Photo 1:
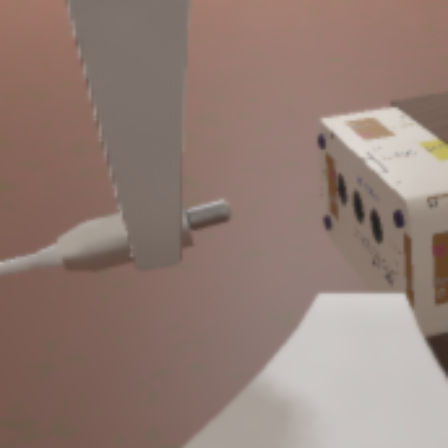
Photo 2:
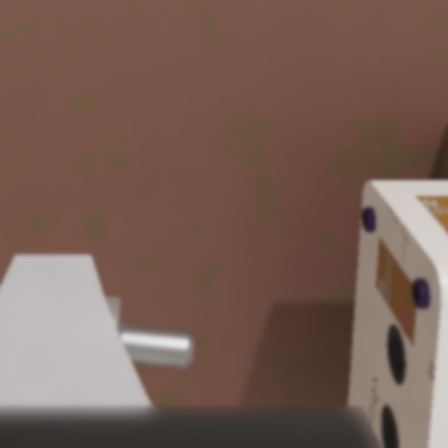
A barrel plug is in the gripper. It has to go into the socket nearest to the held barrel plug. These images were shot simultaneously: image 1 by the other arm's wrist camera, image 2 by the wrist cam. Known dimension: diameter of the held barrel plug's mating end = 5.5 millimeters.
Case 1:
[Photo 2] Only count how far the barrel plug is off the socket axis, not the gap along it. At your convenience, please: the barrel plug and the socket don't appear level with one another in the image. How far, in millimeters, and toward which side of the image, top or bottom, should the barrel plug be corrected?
Toward the bottom, 0.6 mm
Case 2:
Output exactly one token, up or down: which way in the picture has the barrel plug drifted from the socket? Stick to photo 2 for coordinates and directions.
up
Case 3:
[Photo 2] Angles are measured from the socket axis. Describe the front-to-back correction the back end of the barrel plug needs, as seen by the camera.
Leaning toward the camera
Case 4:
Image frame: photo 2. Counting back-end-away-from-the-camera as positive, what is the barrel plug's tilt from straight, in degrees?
4.4 degrees
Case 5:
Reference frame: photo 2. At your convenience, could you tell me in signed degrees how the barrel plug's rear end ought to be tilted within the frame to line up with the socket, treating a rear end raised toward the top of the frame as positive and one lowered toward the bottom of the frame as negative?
-5.8°
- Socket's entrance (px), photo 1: (342, 189)
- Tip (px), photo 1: (229, 209)
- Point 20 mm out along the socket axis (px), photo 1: (265, 202)
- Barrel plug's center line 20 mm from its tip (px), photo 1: (151, 230)
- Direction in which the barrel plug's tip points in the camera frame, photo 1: [0.94, -0.25, 0.24]
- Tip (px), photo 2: (192, 349)
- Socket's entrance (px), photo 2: (396, 354)
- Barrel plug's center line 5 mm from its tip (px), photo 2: (157, 346)
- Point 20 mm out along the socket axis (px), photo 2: (257, 354)
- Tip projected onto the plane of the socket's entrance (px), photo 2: (395, 349)
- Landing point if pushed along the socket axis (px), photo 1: (341, 190)
